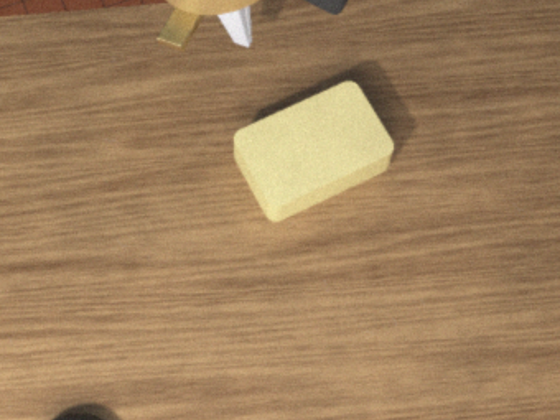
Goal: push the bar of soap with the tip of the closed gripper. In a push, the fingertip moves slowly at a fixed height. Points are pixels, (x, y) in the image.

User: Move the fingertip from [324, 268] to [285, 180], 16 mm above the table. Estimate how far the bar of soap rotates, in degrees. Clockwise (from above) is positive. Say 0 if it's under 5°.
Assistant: 20
